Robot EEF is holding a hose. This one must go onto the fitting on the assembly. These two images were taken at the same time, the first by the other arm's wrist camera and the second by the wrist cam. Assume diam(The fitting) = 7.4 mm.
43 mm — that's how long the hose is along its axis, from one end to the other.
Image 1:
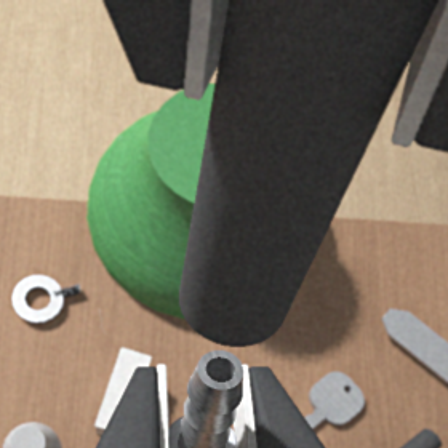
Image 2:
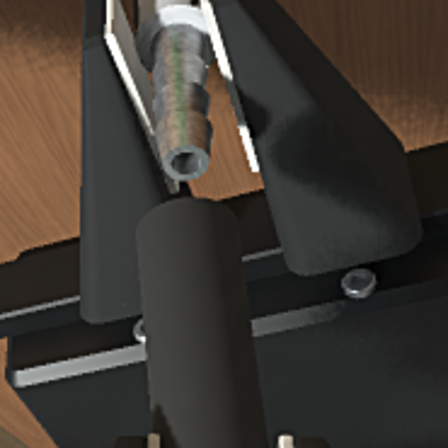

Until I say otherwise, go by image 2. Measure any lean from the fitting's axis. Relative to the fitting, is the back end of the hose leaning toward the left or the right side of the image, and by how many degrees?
Toward the right side, 2 degrees

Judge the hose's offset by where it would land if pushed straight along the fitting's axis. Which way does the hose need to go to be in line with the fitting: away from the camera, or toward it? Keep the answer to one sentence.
It needs to go away from the camera.

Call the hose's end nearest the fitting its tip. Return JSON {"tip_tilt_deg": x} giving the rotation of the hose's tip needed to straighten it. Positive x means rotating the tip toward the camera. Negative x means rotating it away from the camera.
{"tip_tilt_deg": -6}
